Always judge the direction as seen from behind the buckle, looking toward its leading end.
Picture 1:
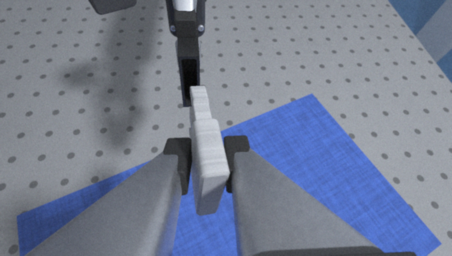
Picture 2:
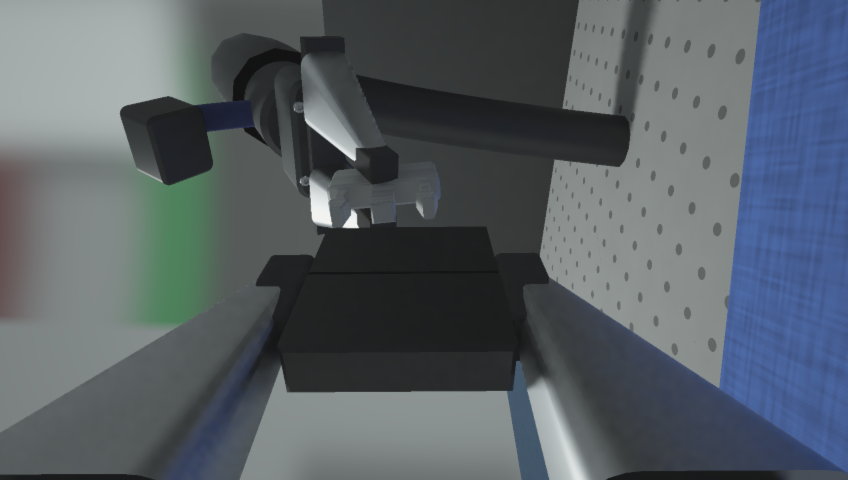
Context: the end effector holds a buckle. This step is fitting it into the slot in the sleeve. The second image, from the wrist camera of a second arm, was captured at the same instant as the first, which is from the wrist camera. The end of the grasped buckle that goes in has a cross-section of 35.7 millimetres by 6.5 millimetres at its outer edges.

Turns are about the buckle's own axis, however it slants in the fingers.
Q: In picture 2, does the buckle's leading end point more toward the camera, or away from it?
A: Toward

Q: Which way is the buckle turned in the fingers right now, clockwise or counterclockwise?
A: Clockwise
